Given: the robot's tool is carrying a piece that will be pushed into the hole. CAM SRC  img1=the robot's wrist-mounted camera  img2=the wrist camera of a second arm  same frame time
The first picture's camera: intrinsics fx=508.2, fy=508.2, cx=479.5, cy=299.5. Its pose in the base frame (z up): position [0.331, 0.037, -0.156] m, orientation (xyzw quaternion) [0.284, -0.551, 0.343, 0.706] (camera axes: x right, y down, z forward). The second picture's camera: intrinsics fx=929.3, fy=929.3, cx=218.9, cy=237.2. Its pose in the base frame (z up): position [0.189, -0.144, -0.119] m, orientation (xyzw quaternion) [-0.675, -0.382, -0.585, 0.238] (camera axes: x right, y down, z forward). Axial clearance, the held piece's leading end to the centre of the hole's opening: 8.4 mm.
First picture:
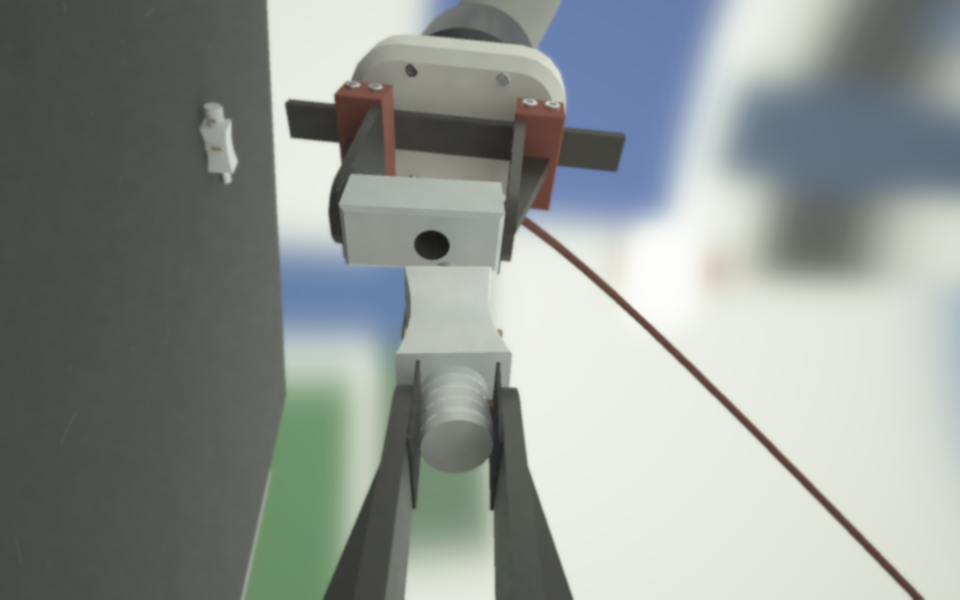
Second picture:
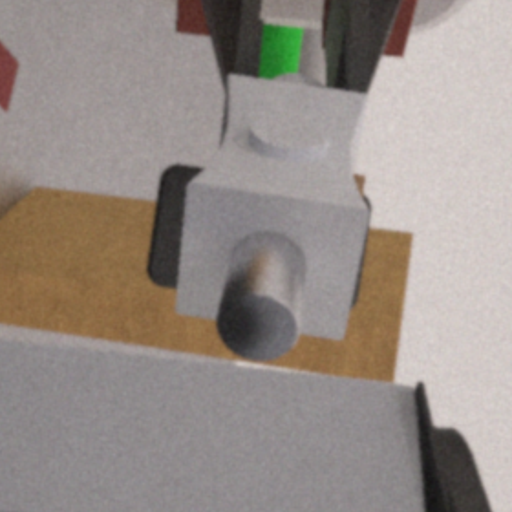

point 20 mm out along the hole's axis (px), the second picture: [224, 276]
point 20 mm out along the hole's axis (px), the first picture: [427, 290]
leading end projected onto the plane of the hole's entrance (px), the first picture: [447, 258]
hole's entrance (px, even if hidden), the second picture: [205, 411]
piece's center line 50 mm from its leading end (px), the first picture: [453, 398]
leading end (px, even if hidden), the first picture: [446, 276]
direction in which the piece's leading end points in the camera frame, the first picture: [-0.09, -0.48, 0.87]
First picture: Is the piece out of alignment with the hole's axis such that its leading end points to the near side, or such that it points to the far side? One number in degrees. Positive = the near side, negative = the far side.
-10
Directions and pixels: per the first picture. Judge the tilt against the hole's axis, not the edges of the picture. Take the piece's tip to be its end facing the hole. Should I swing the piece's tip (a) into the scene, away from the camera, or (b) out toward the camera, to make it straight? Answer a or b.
b
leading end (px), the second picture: [257, 328]
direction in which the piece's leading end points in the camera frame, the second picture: [-0.13, 0.49, -0.86]
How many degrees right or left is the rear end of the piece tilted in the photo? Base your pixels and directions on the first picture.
2° right.
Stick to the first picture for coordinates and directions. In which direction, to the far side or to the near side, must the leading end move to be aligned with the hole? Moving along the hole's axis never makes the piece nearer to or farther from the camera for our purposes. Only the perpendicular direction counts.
near side
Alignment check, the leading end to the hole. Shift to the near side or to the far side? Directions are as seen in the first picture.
near side
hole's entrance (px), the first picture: [431, 245]
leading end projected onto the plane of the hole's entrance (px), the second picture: [251, 390]
